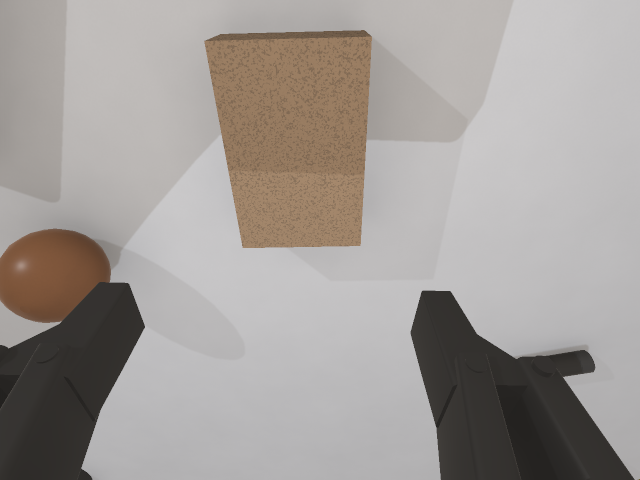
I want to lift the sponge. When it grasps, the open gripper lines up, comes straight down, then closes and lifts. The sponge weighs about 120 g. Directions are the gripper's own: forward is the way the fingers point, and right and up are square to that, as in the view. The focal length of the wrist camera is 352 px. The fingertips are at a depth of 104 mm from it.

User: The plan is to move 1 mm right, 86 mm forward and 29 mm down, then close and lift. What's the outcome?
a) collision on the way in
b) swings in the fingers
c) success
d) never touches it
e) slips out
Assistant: c

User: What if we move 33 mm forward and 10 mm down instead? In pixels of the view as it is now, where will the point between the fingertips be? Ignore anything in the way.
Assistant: (287, 265)

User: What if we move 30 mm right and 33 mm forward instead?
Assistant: (366, 245)

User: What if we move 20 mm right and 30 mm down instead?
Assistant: (338, 373)
